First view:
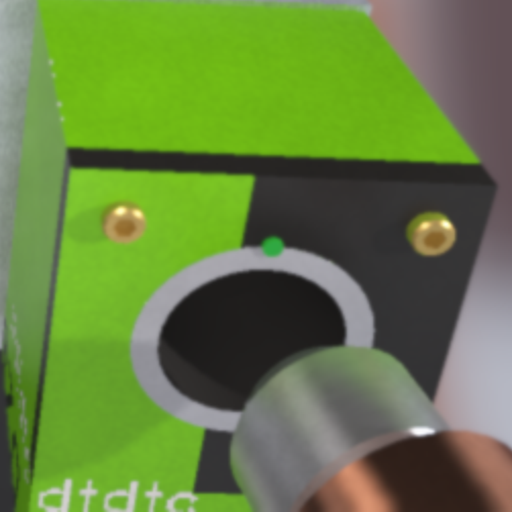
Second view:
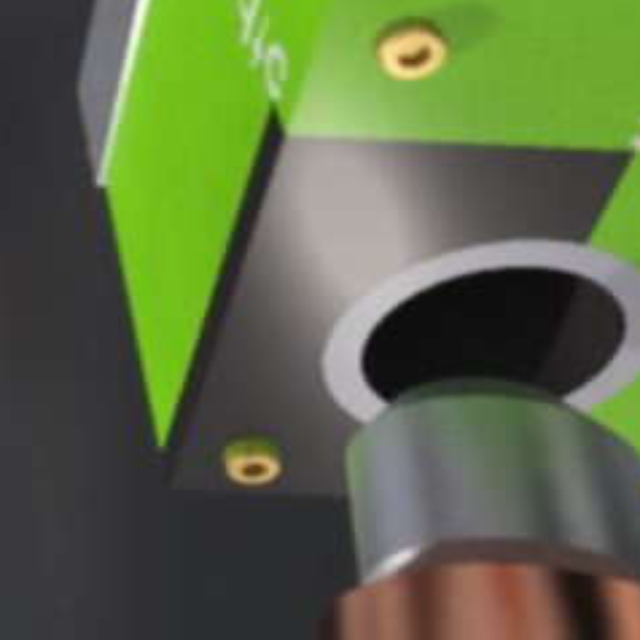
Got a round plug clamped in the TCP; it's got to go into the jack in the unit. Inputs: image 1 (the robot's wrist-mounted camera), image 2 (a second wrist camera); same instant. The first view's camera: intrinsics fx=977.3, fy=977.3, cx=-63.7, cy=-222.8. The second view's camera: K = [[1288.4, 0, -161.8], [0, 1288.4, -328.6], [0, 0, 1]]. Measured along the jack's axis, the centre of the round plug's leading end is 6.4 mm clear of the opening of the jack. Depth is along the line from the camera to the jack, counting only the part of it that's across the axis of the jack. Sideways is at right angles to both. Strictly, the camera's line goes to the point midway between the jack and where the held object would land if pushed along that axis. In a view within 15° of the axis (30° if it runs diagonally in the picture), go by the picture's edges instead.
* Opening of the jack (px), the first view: (251,342)
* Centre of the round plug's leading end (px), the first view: (307,403)
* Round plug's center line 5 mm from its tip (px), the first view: (338,451)
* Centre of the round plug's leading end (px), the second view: (484,431)
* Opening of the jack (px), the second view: (491,347)
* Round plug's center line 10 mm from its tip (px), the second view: (517,592)
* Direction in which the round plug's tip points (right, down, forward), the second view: [0.20, -0.54, 0.82]
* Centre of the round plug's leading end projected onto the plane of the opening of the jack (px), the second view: (447,344)
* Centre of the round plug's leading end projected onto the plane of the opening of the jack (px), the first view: (284,344)
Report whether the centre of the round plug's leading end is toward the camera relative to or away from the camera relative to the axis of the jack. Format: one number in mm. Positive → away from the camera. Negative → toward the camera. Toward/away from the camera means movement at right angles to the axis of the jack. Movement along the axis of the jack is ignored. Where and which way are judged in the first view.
1.5
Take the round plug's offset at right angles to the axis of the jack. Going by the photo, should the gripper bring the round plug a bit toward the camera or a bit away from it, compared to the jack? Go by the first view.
A bit toward the camera, 1.5 mm.
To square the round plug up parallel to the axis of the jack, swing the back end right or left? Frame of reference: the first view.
Left
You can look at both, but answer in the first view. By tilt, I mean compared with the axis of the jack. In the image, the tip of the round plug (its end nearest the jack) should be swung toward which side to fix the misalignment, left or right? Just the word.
right
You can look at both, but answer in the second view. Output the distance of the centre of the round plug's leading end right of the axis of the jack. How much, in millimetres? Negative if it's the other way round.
-2.8
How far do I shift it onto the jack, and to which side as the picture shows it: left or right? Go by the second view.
2.8 mm to the right
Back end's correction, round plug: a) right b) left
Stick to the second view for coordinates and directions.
a
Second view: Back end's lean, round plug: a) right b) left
b
